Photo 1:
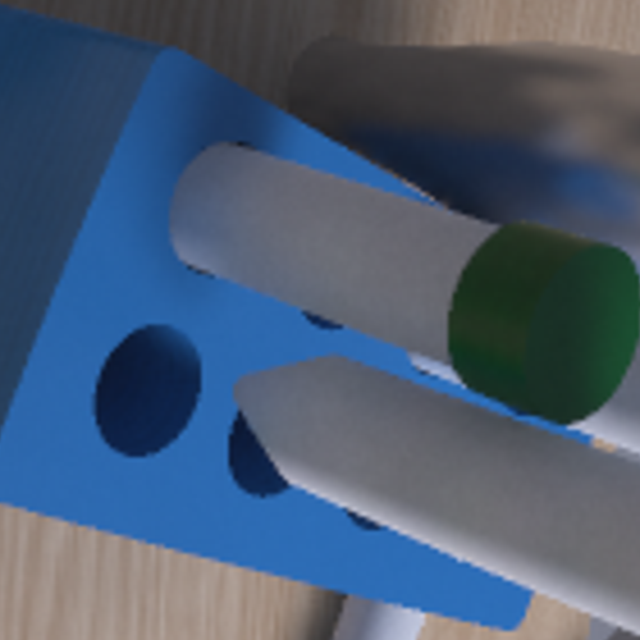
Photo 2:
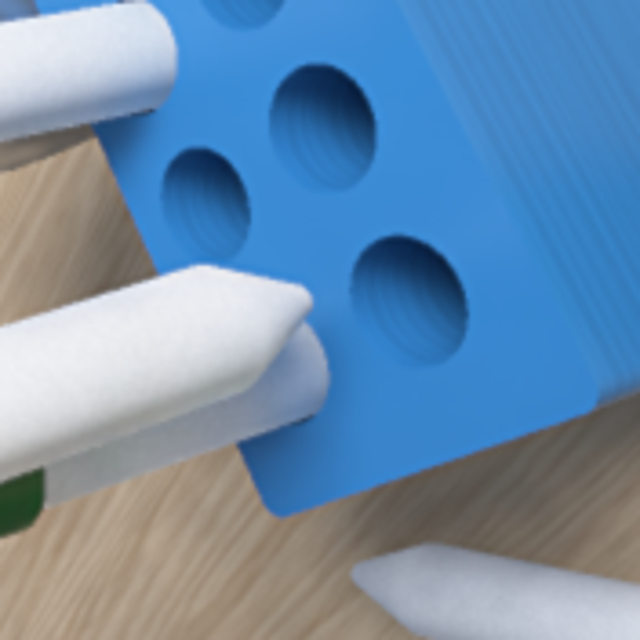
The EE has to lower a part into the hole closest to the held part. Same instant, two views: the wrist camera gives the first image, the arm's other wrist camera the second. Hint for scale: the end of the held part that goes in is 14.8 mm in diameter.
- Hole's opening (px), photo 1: [149, 391]
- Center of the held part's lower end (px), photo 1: [245, 390]
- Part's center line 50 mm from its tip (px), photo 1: [583, 526]
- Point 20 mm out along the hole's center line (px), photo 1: [259, 444]
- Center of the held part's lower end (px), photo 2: [299, 301]
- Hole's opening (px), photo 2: [406, 302]
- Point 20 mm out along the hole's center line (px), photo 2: [282, 342]
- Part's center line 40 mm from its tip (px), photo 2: [23, 395]
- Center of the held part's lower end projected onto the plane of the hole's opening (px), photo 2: [362, 281]
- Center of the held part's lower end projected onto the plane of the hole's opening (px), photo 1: [189, 364]
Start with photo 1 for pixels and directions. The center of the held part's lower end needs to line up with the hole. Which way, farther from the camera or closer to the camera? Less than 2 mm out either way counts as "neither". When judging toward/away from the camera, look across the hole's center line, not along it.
Closer
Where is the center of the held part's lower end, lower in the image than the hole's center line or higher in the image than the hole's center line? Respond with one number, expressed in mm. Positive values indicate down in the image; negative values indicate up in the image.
-5
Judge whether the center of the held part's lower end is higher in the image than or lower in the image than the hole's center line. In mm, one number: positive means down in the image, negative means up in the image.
-5
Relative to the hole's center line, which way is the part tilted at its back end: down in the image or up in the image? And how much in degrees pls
Up, 1°
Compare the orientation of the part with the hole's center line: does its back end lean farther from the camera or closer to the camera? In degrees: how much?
Closer, 1°
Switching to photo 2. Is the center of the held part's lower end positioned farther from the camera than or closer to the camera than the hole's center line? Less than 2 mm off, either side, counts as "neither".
Farther
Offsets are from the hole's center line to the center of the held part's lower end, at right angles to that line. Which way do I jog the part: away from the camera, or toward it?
toward
